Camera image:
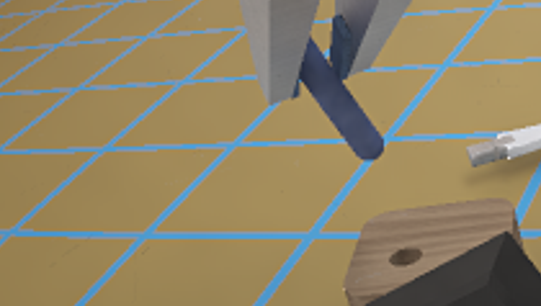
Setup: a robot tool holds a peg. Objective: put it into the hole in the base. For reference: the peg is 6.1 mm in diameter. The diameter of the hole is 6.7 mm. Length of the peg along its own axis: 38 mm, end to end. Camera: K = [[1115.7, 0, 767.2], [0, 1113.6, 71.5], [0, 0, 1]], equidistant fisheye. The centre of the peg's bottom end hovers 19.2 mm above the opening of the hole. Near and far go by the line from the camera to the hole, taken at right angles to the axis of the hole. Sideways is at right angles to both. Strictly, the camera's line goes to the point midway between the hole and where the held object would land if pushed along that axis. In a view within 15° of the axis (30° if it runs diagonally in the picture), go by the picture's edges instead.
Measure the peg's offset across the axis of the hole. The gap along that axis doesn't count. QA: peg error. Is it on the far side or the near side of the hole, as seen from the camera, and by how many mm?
Far side, 6.1 mm

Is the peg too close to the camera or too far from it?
Too far

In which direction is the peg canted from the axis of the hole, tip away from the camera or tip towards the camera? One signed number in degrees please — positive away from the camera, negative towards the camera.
5.1

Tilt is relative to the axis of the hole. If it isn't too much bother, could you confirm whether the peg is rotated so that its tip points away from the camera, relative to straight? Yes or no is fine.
Yes

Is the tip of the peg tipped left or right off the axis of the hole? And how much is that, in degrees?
right, 19.7 deg

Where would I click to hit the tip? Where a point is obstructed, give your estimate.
(376, 156)

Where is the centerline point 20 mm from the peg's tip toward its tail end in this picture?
(319, 77)

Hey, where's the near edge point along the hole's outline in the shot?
(408, 265)

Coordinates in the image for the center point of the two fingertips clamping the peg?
(314, 78)

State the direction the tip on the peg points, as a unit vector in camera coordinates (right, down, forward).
[0.35, 0.75, 0.56]

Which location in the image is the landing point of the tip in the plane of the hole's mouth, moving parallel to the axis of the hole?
(400, 242)

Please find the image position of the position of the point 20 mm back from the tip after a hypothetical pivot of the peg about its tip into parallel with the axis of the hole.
(352, 59)
